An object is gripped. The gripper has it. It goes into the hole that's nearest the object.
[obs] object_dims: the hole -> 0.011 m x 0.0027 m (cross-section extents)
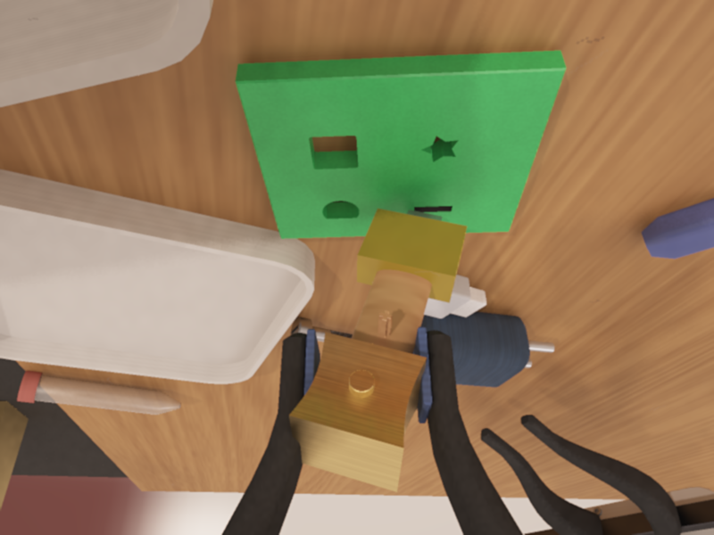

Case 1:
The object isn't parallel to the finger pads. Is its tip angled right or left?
Right

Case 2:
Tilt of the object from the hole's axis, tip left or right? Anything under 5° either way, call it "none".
Right

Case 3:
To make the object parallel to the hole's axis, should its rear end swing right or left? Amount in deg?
Right, 15°

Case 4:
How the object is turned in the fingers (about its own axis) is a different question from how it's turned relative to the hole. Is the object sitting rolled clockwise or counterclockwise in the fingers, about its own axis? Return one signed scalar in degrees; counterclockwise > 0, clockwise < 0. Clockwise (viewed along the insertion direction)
-2

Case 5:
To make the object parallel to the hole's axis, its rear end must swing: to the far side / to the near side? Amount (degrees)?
Far side, 16°

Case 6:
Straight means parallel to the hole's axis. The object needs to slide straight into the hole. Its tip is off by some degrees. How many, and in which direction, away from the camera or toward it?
16 degrees, away from the camera.

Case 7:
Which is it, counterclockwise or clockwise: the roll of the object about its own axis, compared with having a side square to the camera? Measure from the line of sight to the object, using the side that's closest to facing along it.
Counterclockwise

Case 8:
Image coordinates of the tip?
(425, 215)

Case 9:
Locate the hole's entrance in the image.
(433, 209)

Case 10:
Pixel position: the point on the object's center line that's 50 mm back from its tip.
(380, 351)

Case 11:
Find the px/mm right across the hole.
3.5

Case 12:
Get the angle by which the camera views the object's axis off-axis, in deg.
40°

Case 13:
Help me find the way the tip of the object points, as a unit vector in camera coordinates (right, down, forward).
[0.29, -0.68, 0.67]

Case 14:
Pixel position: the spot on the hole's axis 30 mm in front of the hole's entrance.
(442, 301)

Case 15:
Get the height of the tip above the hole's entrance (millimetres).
1.7 mm

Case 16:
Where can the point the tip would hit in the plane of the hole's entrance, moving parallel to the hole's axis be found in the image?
(424, 210)

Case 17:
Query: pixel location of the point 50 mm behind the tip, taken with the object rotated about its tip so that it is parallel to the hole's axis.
(440, 382)
